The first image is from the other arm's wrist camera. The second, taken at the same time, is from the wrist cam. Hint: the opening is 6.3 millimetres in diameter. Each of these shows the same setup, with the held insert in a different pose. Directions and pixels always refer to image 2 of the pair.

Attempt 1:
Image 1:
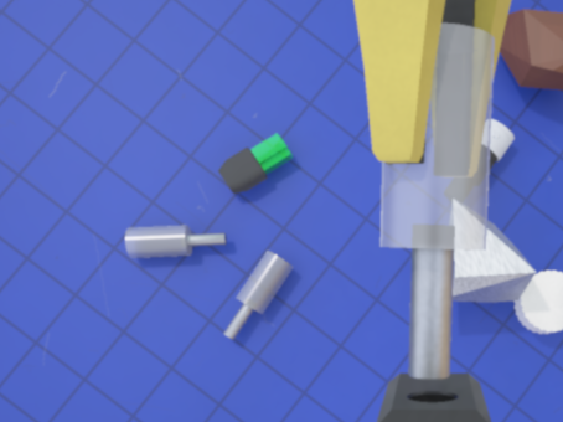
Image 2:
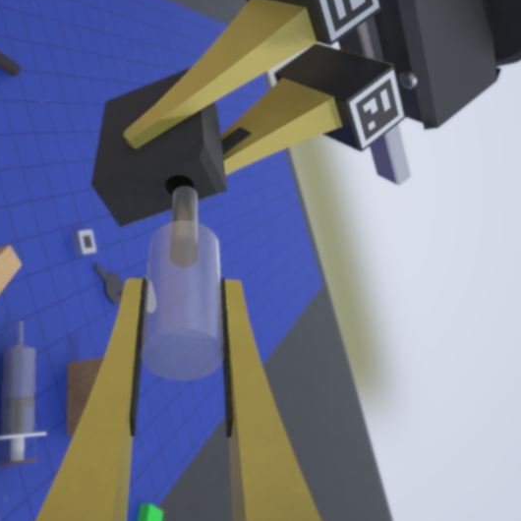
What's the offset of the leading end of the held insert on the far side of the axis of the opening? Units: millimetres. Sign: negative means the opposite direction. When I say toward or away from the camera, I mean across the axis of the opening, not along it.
0.0
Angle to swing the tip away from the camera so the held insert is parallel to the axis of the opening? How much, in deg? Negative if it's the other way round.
-1
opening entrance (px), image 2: (179, 187)
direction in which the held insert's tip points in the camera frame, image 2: [0.00, -0.60, 0.80]

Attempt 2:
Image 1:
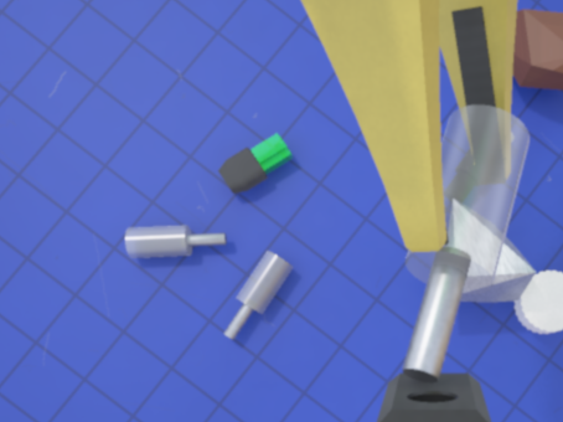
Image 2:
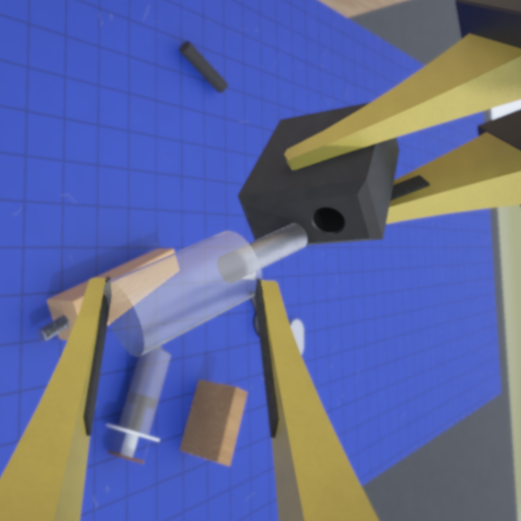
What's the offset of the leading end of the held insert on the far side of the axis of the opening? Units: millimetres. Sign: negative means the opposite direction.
+4.9
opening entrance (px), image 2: (328, 221)
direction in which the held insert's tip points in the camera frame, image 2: [0.80, -0.29, 0.53]

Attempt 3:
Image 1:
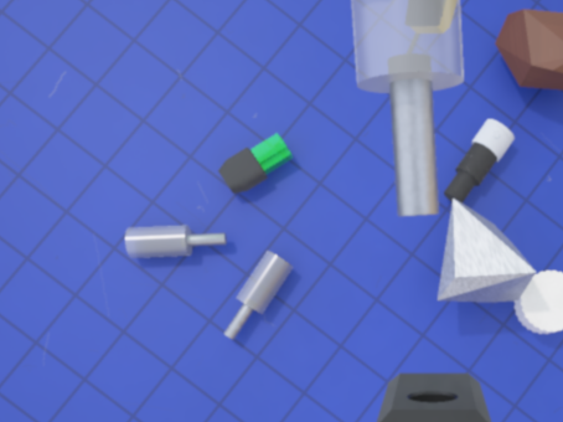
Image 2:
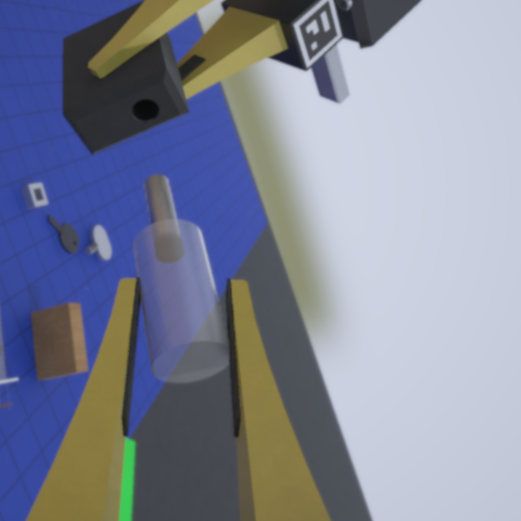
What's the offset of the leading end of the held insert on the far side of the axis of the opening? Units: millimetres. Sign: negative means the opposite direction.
+2.1
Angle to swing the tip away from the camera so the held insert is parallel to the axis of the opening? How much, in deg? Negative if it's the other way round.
+3
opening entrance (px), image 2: (145, 110)
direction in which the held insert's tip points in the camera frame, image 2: [-0.18, -0.71, 0.68]
